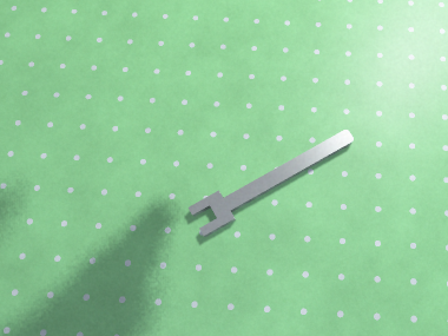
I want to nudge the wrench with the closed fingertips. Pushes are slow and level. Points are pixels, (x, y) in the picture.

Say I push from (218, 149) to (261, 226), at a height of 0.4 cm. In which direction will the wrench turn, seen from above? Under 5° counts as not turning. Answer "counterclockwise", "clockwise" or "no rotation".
counterclockwise
